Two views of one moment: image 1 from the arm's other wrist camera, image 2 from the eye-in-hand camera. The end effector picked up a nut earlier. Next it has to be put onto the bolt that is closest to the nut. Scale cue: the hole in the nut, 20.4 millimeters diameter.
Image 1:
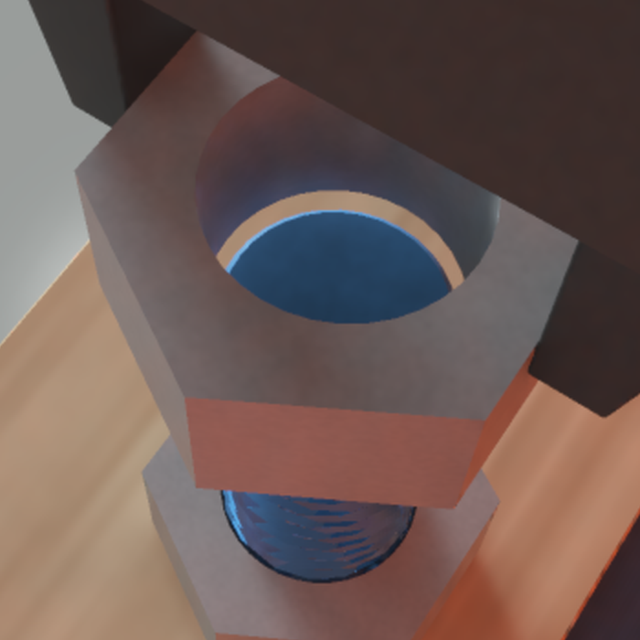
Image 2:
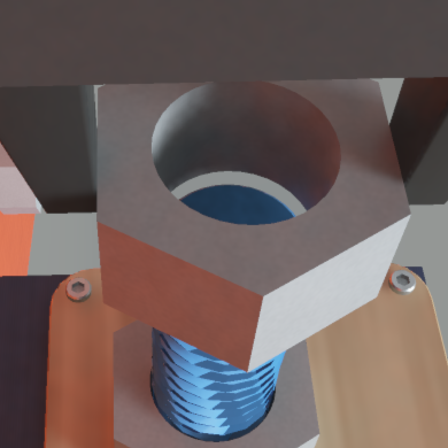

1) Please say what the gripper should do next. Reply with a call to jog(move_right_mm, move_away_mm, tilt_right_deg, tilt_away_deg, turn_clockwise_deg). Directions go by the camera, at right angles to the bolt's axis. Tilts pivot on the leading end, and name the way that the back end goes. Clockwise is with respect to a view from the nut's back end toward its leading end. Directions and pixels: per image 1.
jog(0.1, 0.0, 0, 0, 0)
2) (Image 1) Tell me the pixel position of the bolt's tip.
(335, 311)
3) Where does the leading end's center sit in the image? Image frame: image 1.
(335, 302)
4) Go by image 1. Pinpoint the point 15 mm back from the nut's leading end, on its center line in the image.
(345, 202)
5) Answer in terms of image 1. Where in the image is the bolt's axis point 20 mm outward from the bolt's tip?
(348, 175)
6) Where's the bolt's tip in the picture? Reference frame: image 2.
(231, 242)
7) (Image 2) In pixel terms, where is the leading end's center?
(233, 236)
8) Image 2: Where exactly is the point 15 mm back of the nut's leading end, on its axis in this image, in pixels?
(244, 159)
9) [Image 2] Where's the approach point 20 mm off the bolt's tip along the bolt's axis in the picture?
(246, 138)
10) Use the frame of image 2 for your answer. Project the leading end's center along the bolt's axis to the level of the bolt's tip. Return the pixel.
(232, 242)
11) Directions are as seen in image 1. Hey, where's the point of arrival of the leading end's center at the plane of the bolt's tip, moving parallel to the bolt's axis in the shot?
(335, 311)
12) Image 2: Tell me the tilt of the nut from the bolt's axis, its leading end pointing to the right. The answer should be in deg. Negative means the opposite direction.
0
